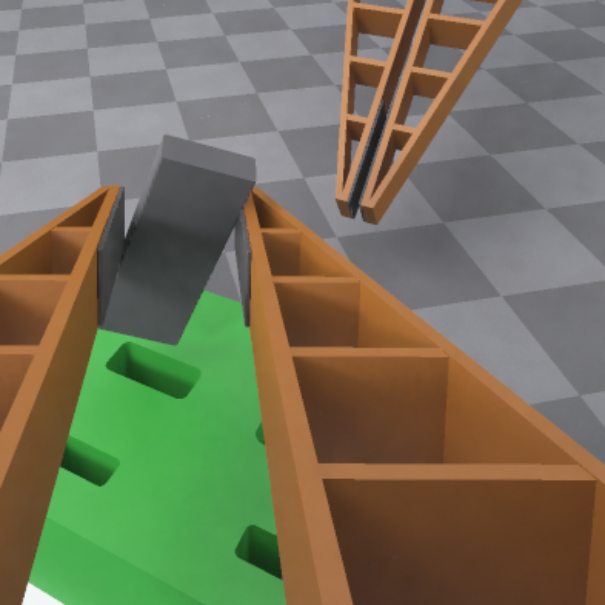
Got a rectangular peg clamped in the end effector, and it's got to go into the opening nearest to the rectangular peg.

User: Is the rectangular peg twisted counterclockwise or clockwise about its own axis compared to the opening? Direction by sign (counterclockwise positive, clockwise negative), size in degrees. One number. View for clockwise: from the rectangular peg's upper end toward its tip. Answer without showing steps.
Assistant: 29
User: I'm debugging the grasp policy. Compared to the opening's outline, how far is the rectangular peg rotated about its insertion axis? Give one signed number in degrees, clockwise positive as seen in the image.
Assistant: -29°
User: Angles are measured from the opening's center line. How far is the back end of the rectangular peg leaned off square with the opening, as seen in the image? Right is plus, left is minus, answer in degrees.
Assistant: 18°
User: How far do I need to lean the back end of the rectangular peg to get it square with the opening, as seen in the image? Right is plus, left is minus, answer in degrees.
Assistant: -18°
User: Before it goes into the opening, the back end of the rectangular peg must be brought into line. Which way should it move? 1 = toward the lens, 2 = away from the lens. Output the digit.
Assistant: 2
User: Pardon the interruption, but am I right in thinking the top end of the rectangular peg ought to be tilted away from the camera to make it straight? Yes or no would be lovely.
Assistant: Yes
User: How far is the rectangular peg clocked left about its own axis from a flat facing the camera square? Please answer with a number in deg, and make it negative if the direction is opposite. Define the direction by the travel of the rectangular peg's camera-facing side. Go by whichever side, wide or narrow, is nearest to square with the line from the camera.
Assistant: -14
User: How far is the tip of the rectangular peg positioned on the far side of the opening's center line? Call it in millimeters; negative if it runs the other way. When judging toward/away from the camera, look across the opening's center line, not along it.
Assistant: 3.5
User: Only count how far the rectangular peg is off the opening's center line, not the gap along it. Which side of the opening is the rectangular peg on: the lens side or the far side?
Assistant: the far side
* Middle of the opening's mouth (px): (153, 369)
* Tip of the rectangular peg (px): (138, 324)
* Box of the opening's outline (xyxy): [102, 339, 204, 401]
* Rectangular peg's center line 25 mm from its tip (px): (170, 248)
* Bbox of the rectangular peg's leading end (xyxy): [95, 302, 179, 346]
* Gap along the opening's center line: 10.1 mm
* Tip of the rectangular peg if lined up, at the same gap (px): (150, 334)
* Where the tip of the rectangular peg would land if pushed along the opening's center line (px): (141, 358)
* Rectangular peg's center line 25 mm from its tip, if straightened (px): (130, 231)
